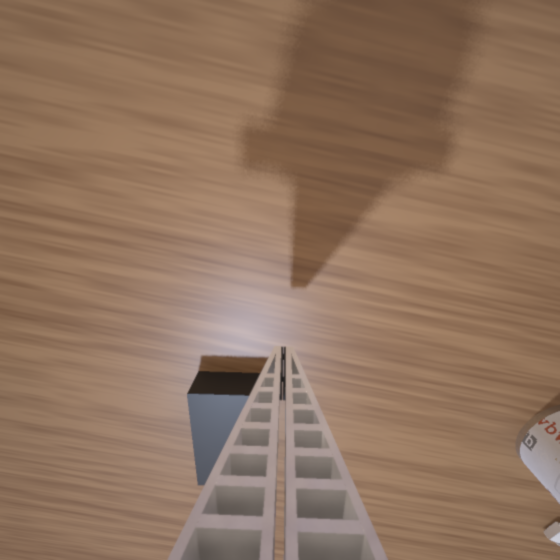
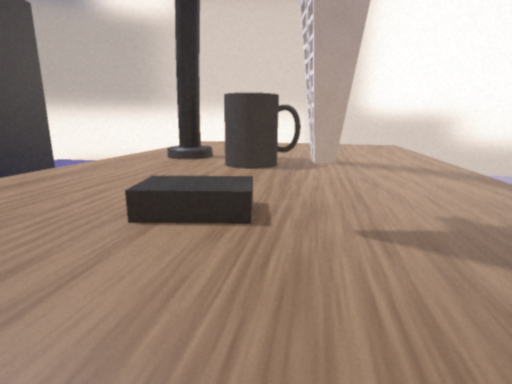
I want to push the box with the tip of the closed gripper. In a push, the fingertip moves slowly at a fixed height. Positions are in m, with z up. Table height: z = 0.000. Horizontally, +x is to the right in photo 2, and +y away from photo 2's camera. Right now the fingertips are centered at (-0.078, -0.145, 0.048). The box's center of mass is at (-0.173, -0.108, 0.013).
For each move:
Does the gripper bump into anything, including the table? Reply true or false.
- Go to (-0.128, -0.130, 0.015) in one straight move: true
